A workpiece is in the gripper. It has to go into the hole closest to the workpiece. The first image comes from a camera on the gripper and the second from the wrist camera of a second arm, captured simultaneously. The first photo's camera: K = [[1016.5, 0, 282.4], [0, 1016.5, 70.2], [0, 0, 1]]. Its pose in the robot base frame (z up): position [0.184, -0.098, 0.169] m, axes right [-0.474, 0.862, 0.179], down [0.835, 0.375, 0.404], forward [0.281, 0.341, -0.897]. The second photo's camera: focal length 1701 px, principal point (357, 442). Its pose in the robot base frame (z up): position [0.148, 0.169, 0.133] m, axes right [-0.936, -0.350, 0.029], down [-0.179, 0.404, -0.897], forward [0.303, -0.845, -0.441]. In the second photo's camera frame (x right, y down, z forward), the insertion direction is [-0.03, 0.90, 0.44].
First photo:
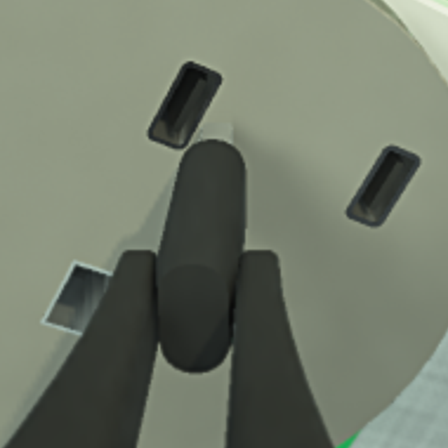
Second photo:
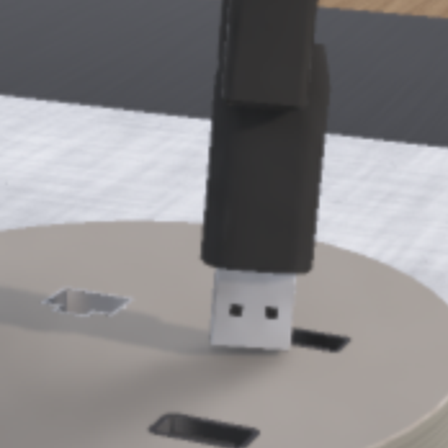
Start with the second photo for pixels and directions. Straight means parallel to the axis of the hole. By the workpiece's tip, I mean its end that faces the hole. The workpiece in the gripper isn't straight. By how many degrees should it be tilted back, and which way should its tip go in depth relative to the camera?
11°, tip away from the camera
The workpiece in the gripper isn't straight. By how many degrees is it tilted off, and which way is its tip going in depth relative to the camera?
11°, tip toward the camera
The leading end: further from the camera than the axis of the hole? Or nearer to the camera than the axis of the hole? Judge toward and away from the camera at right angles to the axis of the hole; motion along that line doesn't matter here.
Nearer
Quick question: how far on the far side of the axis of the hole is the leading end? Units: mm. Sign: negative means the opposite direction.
-6
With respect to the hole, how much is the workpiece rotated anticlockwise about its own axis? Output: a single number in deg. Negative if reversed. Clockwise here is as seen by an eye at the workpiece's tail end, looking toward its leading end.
28
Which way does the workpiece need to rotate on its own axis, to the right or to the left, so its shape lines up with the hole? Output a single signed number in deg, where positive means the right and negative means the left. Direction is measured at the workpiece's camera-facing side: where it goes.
-28
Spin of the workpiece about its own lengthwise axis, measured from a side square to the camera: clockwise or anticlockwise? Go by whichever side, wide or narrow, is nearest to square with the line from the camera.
Anticlockwise
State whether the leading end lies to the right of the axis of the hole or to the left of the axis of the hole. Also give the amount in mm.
8 mm left
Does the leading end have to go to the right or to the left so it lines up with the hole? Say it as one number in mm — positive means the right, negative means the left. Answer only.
8
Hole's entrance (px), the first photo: (184, 106)
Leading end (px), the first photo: (218, 159)
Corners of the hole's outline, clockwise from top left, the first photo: (188, 65), (218, 78), (181, 146), (150, 134)
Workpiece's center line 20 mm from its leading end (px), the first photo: (209, 217)
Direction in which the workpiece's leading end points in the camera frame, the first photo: [0.00, -0.31, 0.95]
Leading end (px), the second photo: (249, 345)
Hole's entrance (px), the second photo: (303, 338)
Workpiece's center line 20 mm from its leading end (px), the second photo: (261, 213)
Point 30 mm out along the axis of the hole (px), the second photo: (306, 149)
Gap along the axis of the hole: 1 mm
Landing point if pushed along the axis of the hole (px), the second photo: (249, 352)
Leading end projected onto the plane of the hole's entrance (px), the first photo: (217, 155)
